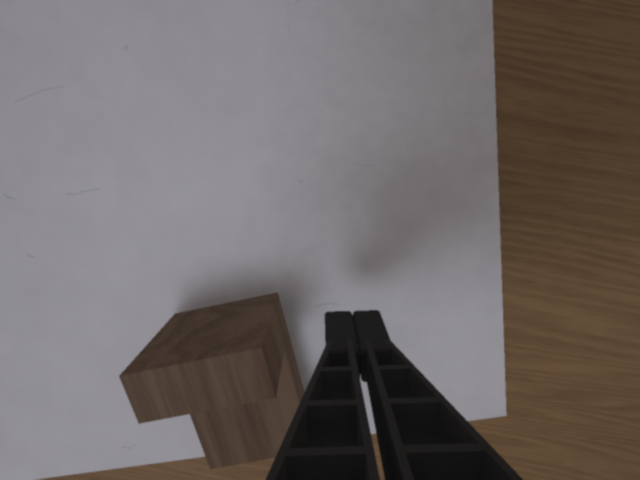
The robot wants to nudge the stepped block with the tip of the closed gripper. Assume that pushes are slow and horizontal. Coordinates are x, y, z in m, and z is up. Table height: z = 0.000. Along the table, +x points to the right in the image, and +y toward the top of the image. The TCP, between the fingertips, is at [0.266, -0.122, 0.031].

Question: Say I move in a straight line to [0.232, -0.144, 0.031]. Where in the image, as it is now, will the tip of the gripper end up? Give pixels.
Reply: [261, 378]

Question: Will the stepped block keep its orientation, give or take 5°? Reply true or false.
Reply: true

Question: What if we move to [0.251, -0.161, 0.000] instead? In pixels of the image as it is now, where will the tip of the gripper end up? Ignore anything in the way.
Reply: [313, 367]

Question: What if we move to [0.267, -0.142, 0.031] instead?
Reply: [354, 374]

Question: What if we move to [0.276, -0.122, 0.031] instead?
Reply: [381, 324]

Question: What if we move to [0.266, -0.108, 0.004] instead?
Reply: [347, 263]

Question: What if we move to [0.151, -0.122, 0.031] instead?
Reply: [32, 324]
